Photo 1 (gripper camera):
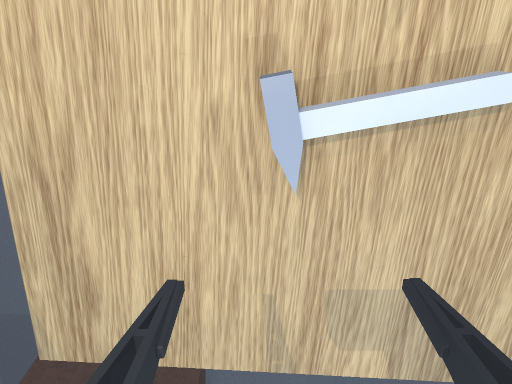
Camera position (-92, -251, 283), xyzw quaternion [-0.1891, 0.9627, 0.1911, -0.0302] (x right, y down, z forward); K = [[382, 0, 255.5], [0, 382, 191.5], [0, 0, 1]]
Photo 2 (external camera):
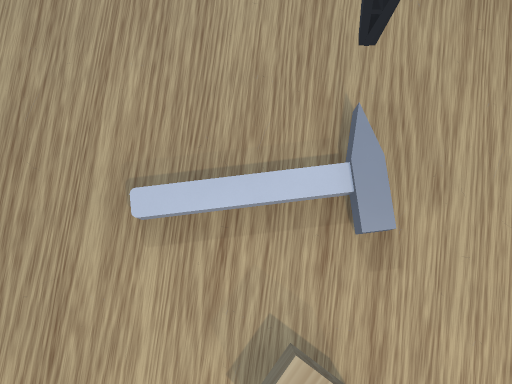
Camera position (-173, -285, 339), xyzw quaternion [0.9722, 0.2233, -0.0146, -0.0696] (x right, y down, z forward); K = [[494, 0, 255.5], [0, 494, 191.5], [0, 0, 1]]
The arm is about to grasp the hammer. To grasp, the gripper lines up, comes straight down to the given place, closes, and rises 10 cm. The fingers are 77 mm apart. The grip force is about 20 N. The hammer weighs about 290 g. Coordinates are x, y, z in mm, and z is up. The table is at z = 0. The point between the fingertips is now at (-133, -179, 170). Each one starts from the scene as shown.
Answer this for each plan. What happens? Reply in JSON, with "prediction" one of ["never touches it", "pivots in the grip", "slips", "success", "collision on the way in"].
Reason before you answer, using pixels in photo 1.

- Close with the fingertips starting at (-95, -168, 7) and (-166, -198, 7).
Open fingertips: (223, 148) and (326, 147)
Their height above the table: 7 mm
Way in: clear.
The fingers overlap it by 15 mm from their tips.
Width at the pads: 19 mm
Once gripped, the pads press on it about 15° from head-on.
Weight: about 290 g
Center of mass: (295, 121), 21 mm horizontally from the middle of where it's gripped
The pads can hold that.
Answer: {"prediction": "success"}

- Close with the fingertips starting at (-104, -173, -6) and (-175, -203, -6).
Open fingertips: (238, 142) and (337, 140)
Their height above the table: -6 mm
Way in: a finger hits the table at (341, 145).
Answer: {"prediction": "collision on the way in"}

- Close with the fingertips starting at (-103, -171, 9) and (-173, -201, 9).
Open fingertips: (234, 148) and (338, 147)
Their height above the table: 9 mm
Way in: clear.
The fingers overlap it by 13 mm from their tips.
Width at the pads: 20 mm
Once gripped, the pads press on it about 15° from head-on.
Weight: about 290 g
Center of mass: (295, 121), 21 mm horizontally from the middle of where it's gripped
The pads can hold that.
Answer: {"prediction": "success"}

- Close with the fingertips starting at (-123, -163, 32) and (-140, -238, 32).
Open fingertips: (255, 179) and (324, 87)
Their height above the table: 32 mm
Way in: clear.
Between the pads: nothing. They close 10 mm short of it.
Answer: {"prediction": "never touches it"}

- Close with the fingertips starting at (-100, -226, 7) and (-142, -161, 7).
Open fingertips: (258, 76) and (277, 178)
Their height above the table: 7 mm
Way in: clear.
The fingers overlap it by 15 mm from their tips.
They meet a corner or a slope.
That's too steep for friction to hold.
Answer: {"prediction": "slips"}
